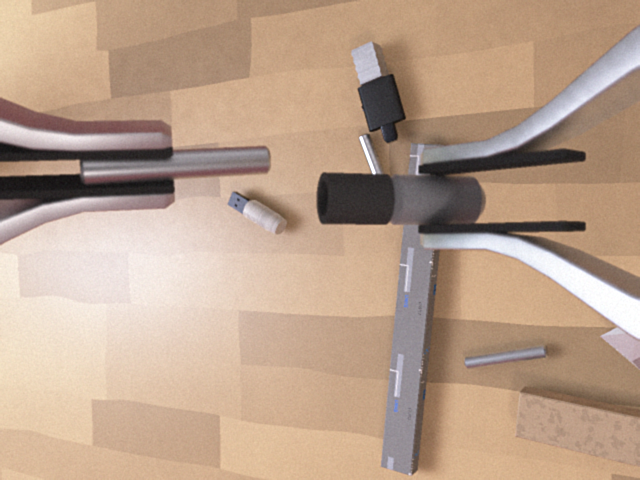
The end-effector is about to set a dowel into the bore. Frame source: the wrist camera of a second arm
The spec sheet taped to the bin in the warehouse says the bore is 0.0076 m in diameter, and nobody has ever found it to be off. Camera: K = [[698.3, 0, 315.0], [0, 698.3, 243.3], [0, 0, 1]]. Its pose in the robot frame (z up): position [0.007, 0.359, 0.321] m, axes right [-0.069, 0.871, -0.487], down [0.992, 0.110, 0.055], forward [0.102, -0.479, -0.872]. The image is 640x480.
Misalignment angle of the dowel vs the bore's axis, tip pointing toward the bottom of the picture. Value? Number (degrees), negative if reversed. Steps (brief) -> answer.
Tip at (268, 159)
30 mm back along its center line: (122, 167)
If it were straight, that would be at (121, 155)
The difference has a component of 12.1 px toward the bottom of the picture
At about 5.03 px/mm, that's 12.1 / 5.03 = 2.4 mm
Its back end leans asin(2.4 / 30) = 5° that way, so its tip points toward the top of the picture
Answer: -5

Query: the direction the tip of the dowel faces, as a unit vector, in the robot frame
[-0.12, 0.68, -0.72]

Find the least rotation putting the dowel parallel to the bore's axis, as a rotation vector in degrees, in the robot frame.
[2, -3, -3]

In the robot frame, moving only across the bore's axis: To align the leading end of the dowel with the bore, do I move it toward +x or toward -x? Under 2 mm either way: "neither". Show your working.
Move toward the bottom of the picture ≈ 7.8 mm, along [1.00, 0.04, -0.01]
Move further from the camera ≈ -5.1 mm, along [0.02, -0.70, -0.72]
x: 7.8 × 1.0 + -5.1 × 0.02 = 7.7 mm
Answer: +x

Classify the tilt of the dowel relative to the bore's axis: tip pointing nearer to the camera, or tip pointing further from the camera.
Further

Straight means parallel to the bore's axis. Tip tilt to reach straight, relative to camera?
2° toward the camera.

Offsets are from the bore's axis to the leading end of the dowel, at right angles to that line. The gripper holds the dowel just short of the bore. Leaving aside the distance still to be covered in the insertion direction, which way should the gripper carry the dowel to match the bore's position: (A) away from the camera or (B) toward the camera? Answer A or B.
B

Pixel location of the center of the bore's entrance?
(323, 198)

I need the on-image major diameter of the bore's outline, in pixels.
36

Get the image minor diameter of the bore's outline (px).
10

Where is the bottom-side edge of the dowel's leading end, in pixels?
(269, 171)

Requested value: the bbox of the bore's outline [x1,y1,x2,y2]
[318, 180, 328, 216]

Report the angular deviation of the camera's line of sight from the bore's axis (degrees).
74

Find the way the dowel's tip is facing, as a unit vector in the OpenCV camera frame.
[0.95, -0.08, 0.29]

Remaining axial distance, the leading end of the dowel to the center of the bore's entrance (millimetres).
10.8 mm

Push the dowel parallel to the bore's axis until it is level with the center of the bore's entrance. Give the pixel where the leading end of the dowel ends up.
(317, 161)

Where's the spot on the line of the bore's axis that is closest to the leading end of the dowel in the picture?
(272, 197)
